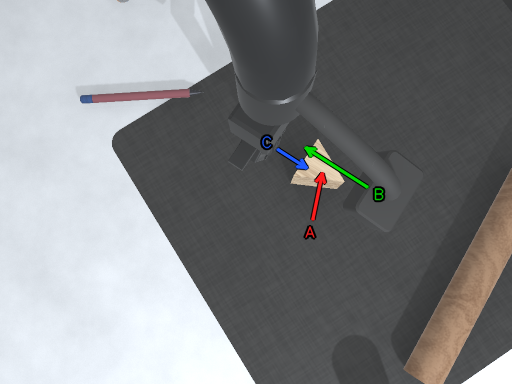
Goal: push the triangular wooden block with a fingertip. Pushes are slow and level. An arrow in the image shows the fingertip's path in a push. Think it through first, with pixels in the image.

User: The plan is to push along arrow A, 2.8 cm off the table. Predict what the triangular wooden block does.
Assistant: Center of mass: [315, 169]
Path: [312, 219] to [322, 173]
Looking along the push, its line passes 0.6 cm right of the center of mass.
Pushing on the right turns it counterclockwise.
Answer: It slides, and turns counterclockwise by about 30° (seen from above).
